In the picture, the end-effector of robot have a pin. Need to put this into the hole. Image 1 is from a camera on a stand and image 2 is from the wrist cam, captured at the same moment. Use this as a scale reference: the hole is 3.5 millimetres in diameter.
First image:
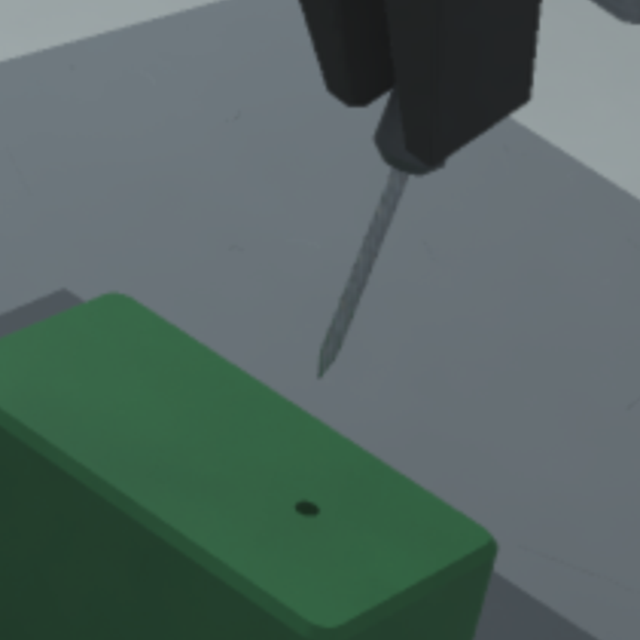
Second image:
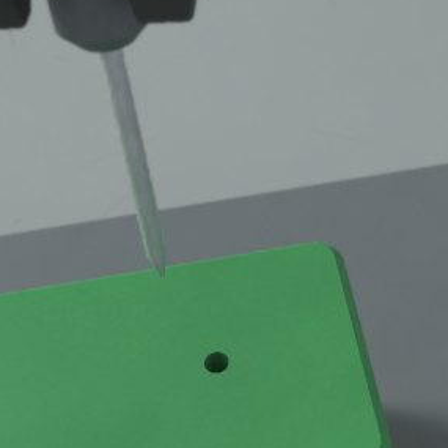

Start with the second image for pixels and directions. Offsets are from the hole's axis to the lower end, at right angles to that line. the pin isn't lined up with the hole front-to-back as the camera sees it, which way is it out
back, away from the camera

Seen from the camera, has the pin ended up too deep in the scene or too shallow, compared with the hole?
Too deep

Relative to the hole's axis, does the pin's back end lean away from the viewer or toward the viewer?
Away

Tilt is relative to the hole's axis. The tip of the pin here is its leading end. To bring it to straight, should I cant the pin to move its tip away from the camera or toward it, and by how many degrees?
Tip away from the camera, 15.2°
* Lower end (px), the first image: (318, 378)
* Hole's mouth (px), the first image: (307, 508)
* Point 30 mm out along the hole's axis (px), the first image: (350, 323)
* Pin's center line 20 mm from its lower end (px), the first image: (371, 244)
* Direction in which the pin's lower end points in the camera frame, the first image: [-0.34, 0.87, 0.37]
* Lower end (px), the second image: (162, 278)
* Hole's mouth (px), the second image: (216, 362)
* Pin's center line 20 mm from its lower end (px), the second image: (130, 137)
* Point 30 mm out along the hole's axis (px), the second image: (187, 223)
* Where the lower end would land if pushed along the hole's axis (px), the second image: (182, 354)
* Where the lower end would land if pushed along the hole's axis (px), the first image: (293, 486)
